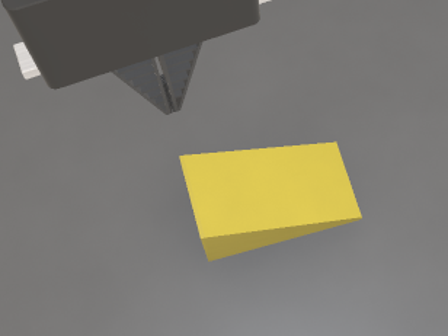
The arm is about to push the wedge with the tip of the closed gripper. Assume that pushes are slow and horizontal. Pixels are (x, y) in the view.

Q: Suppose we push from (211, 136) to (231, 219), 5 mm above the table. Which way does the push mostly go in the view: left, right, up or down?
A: down

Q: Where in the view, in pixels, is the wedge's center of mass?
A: (251, 198)

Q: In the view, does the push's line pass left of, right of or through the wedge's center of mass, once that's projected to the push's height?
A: Left of it

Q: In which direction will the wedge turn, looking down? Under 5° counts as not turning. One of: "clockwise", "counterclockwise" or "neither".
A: counterclockwise
